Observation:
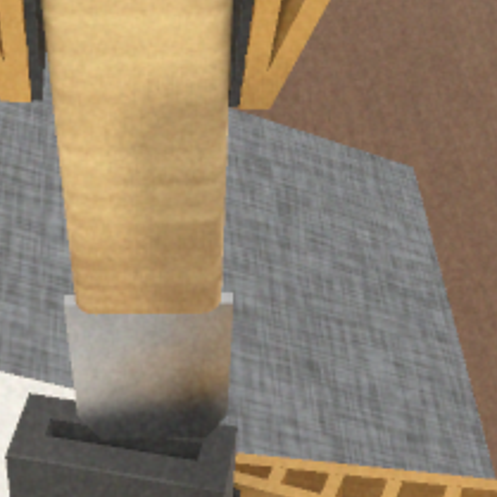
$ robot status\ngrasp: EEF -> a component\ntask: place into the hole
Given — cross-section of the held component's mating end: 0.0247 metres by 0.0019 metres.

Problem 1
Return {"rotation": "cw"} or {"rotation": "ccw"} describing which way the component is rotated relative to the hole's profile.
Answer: {"rotation": "ccw"}
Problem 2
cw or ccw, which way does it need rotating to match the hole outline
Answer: cw
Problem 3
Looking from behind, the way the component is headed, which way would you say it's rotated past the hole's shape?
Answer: Counterclockwise.
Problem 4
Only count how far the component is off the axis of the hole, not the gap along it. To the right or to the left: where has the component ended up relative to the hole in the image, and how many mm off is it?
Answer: To the right, 5.2 mm
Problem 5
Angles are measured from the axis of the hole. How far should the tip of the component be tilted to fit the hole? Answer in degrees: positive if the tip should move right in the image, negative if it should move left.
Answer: -2°
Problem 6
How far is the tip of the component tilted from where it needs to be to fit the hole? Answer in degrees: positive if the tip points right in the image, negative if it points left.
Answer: +2°
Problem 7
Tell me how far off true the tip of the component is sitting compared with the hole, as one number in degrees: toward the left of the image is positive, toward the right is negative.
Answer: -2°
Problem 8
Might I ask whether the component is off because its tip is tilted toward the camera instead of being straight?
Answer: No
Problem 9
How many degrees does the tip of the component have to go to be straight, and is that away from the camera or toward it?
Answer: 9°, toward the camera
